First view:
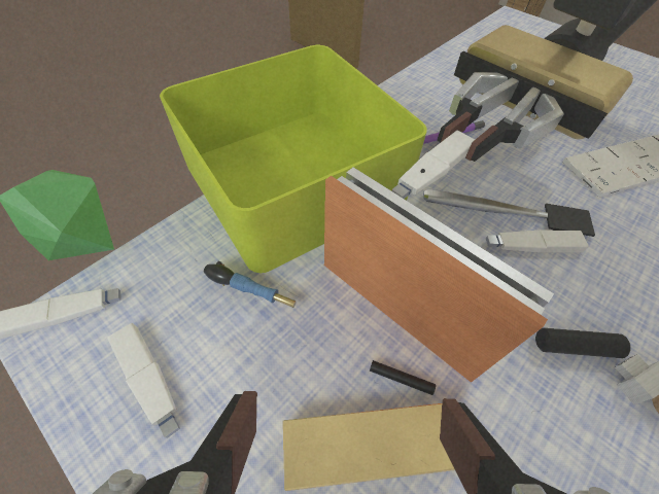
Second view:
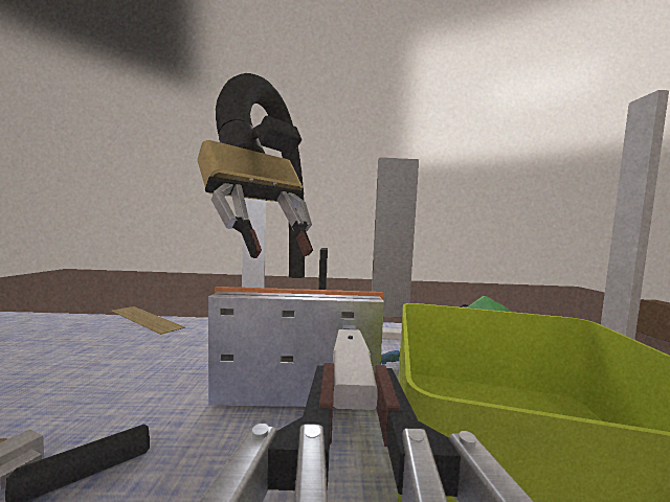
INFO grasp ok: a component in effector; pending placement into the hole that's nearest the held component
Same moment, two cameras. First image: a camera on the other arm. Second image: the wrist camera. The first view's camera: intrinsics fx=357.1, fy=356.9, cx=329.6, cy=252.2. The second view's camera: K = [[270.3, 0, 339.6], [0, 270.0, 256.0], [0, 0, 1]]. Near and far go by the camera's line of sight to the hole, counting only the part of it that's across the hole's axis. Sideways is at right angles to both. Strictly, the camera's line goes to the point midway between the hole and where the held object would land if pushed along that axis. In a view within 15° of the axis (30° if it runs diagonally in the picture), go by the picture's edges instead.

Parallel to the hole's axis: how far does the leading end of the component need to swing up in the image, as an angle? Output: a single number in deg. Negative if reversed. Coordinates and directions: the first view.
-1.9

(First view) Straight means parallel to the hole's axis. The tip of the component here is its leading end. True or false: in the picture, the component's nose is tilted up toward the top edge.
True

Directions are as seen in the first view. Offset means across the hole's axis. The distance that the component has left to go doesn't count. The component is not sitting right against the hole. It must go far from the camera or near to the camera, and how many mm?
Near to the camera, by 4 mm.

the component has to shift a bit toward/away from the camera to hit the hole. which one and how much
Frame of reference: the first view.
toward, 4 mm
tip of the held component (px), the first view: [396, 195]
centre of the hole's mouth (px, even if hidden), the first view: [384, 201]
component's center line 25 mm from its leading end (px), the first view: [418, 177]
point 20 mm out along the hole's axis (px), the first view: [403, 185]
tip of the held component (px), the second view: [348, 327]
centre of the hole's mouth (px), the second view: [347, 315]
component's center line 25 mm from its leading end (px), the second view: [350, 341]
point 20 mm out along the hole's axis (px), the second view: [349, 324]
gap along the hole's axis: 14 mm
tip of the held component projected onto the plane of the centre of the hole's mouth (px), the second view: [347, 321]
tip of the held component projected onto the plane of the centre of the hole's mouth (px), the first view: [383, 206]
